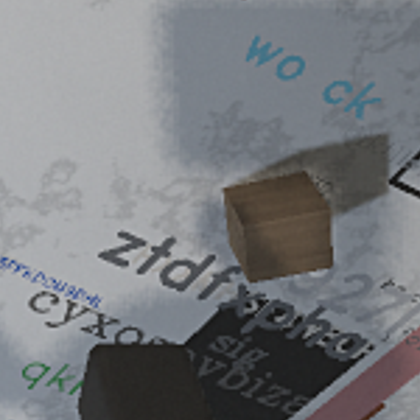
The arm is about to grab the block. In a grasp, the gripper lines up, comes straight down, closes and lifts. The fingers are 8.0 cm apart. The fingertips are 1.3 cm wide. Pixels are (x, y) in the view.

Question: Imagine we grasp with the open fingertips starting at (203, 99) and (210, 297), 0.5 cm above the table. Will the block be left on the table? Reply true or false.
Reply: true
